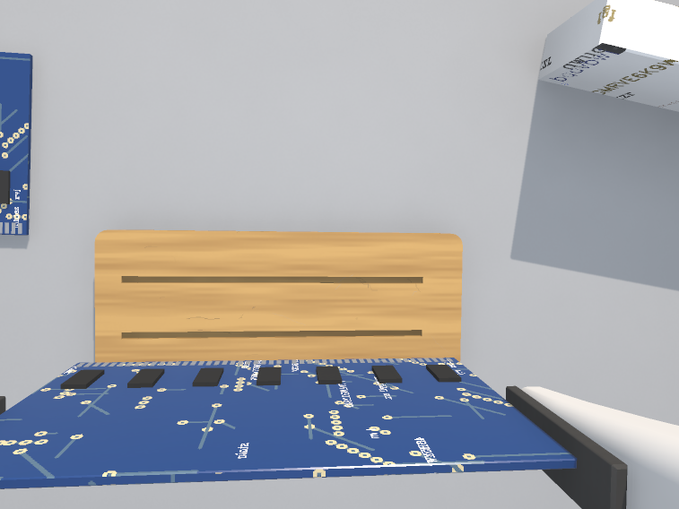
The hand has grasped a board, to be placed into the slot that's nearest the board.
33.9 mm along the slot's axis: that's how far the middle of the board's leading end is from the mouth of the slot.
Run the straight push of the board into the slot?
Yes. It's lined up and straight, so slide it straight in.
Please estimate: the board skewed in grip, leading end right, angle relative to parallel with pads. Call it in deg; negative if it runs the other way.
0
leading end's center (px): (272, 362)
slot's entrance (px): (276, 334)
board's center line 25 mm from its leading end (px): (269, 395)
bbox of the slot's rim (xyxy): [127, 329, 416, 339]
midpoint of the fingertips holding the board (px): (267, 415)
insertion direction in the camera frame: [-0.09, -0.03, 0.99]
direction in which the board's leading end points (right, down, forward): [-0.09, -0.03, 0.99]
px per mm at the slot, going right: 3.0
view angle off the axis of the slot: 13 degrees
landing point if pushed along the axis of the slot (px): (276, 334)
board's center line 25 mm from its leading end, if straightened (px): (269, 395)
